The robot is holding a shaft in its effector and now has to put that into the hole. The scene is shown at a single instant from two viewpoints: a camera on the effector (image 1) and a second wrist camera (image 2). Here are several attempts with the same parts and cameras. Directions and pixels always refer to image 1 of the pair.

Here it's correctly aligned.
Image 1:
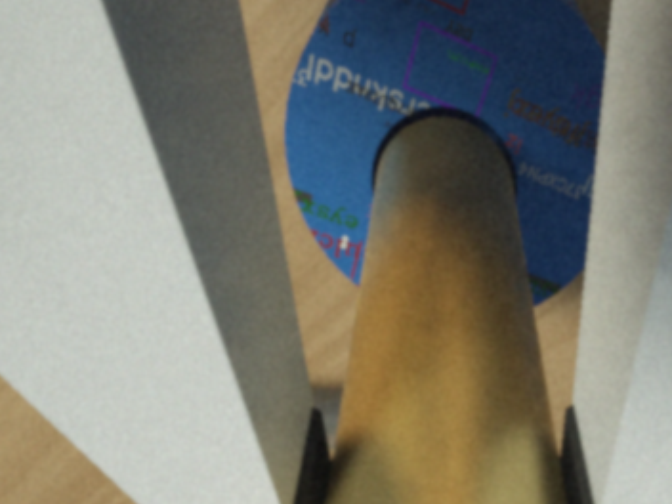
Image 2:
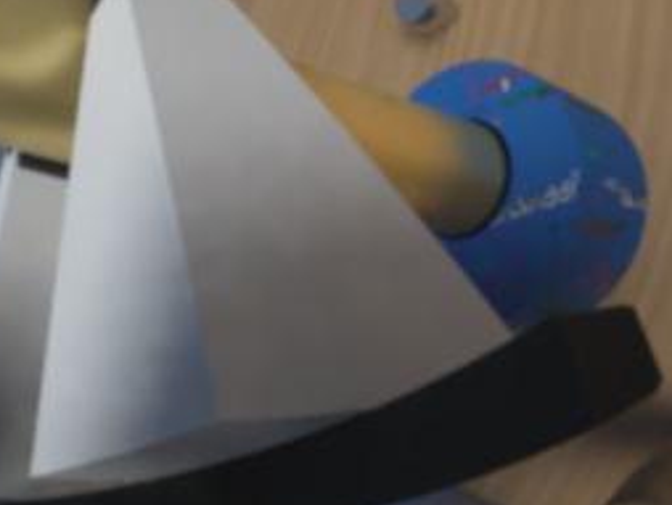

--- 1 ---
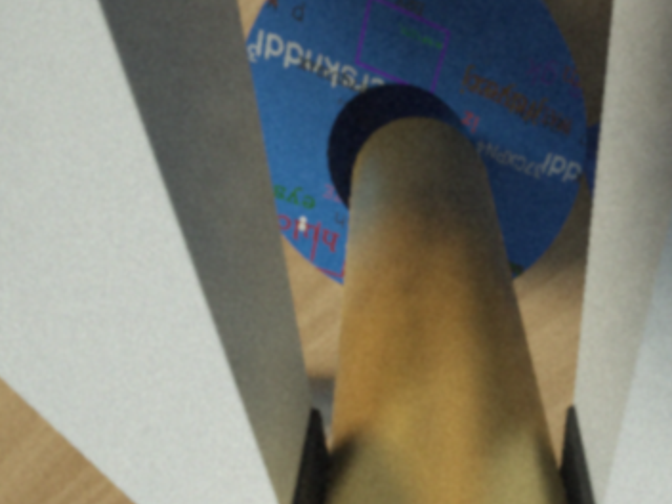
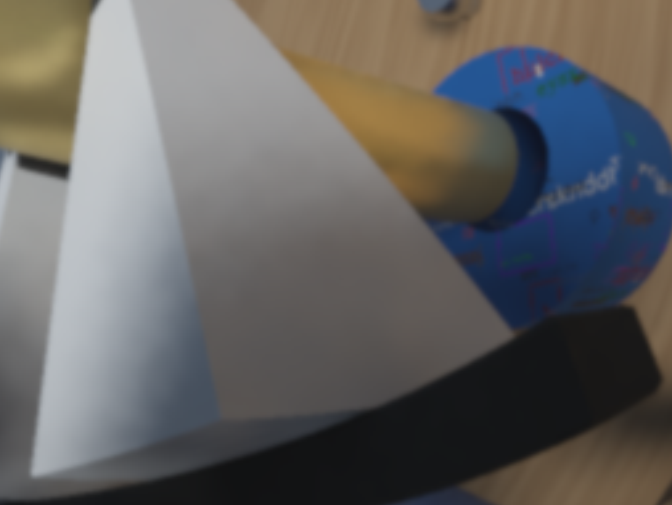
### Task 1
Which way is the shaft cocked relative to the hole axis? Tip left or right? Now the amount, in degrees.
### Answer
2° left

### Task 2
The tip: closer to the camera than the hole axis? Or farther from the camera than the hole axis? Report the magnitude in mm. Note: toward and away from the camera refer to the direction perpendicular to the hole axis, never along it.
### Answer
3 mm farther
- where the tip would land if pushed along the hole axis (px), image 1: (421, 183)

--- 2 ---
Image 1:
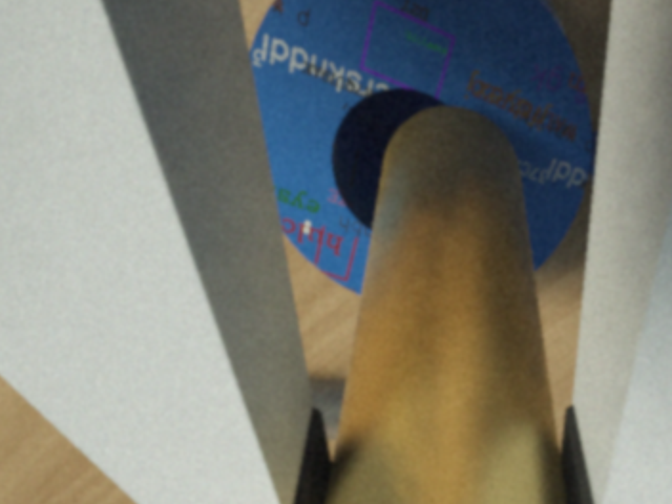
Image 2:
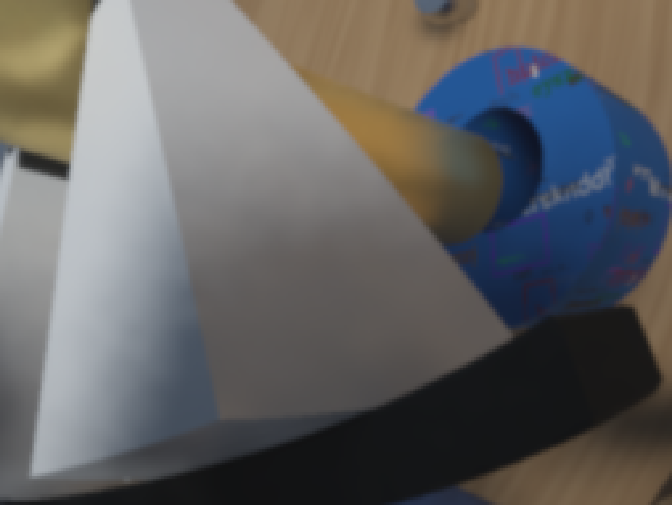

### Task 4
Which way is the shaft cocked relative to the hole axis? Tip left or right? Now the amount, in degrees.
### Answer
1° right
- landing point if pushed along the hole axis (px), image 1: (452, 174)

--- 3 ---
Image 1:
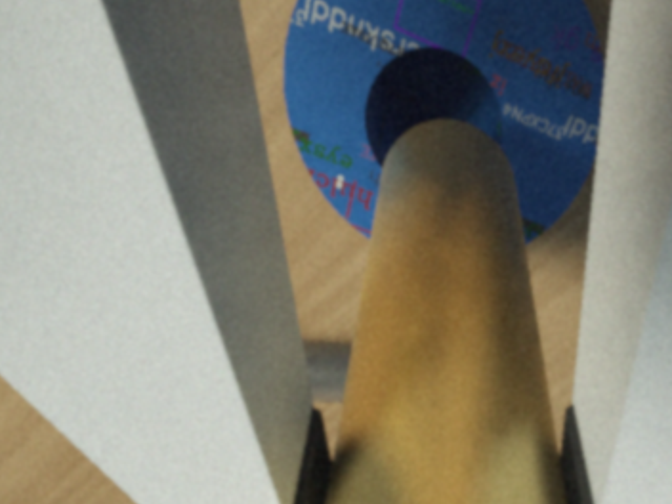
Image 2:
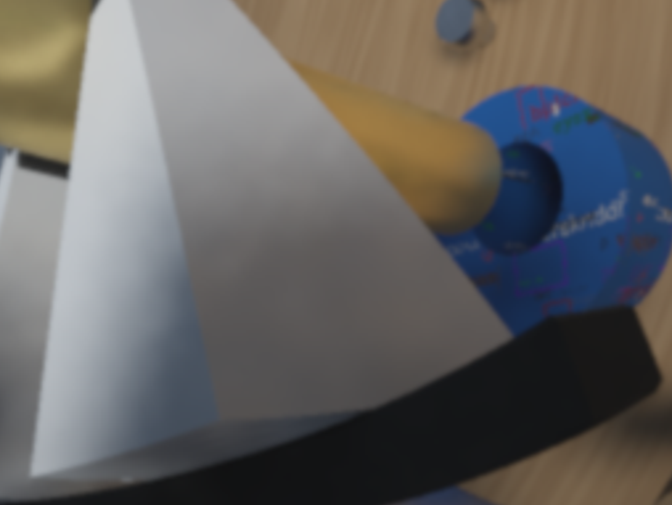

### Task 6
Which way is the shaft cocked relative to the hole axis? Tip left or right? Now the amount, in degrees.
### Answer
0°

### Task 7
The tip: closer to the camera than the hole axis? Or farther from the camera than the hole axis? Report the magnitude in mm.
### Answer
6 mm farther
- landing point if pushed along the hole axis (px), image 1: (448, 155)

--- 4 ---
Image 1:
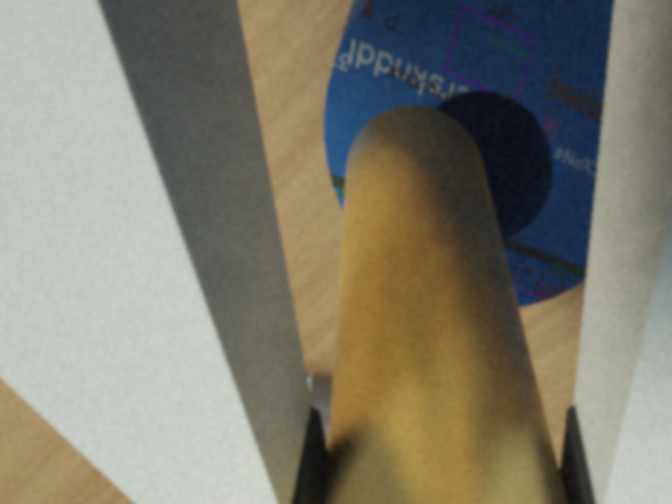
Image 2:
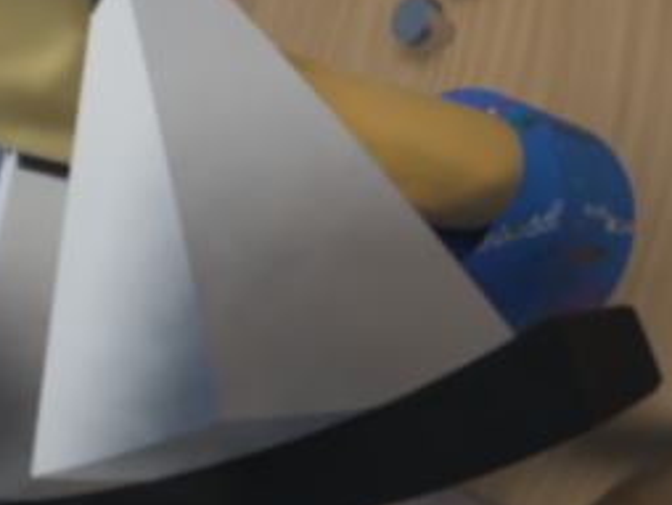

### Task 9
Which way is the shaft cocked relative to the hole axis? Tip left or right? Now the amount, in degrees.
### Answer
3° left

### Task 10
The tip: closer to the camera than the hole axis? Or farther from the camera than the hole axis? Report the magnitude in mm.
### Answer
0 mm
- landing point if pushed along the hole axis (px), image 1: (416, 172)
